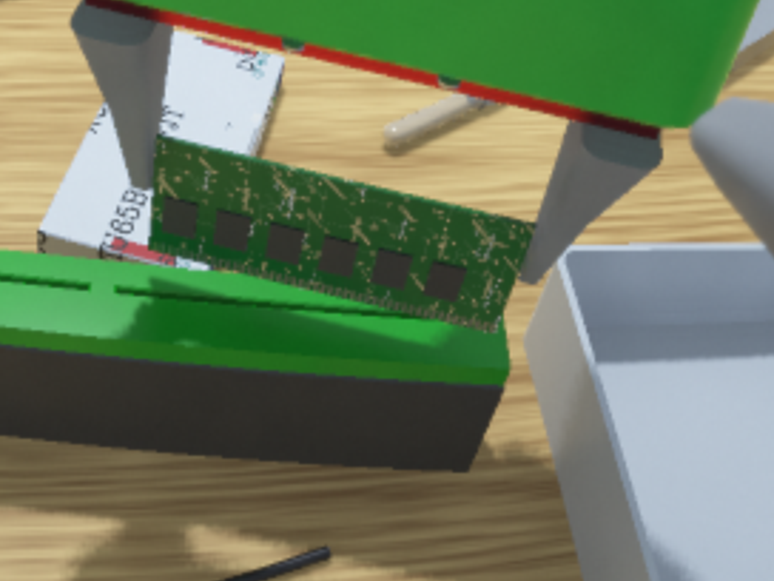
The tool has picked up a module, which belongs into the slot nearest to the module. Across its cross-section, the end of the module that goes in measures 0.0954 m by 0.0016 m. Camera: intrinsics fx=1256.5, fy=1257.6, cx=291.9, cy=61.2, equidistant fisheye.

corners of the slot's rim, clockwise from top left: (124, 287), (457, 315), (458, 320), (123, 293)
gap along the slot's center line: 8.2 mm
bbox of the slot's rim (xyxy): [123, 287, 458, 320]
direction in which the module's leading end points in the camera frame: [-0.13, 0.77, 0.63]
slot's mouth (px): (292, 305)
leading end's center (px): (321, 291)
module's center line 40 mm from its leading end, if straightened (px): (345, 186)
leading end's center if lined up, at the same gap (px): (296, 286)
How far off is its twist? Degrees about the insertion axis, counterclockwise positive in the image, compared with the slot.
-12
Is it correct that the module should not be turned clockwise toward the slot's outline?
Yes
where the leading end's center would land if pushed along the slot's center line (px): (316, 310)
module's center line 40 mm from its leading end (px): (344, 185)
